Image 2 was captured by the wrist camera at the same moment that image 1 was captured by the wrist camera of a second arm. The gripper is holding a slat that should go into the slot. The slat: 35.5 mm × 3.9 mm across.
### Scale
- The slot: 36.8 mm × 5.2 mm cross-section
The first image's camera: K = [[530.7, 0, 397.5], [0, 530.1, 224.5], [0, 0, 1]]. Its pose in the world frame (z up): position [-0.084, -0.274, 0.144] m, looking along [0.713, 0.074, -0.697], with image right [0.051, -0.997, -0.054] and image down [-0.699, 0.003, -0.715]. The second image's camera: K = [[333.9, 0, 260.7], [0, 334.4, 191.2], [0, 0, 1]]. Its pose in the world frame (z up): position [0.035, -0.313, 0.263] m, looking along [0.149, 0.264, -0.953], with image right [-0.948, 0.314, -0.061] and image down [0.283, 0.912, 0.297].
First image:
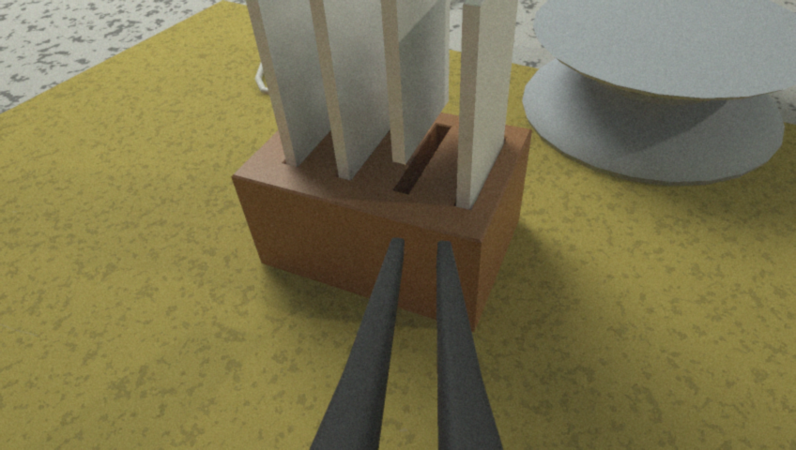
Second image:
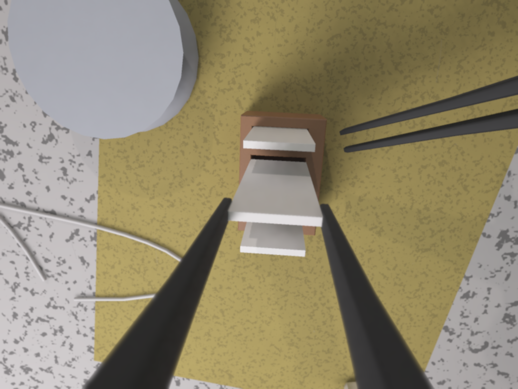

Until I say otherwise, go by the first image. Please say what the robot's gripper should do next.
It's lined up and straight, so slide it straight in.
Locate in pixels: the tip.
(422, 129)
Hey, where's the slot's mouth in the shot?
(423, 155)
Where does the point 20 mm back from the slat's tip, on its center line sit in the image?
(421, 69)
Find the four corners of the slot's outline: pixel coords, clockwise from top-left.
(436, 123), (450, 126), (408, 193), (392, 189)
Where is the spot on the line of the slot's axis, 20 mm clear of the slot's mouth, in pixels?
(422, 100)
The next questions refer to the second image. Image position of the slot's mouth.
(278, 160)
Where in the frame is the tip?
(278, 163)
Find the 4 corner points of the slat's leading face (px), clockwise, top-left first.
(250, 159), (306, 162), (305, 168), (250, 165)
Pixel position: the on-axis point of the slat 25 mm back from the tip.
(277, 173)
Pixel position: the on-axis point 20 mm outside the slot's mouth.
(277, 167)
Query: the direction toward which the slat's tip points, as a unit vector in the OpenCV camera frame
[0.06, -0.30, 0.95]
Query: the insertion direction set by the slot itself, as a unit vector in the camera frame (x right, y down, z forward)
[0.06, -0.30, 0.95]
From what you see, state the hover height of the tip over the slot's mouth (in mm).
10.0 mm
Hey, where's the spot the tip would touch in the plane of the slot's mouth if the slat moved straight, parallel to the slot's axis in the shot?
(278, 160)
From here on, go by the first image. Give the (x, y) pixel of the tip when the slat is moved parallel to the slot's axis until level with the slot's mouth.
(423, 156)
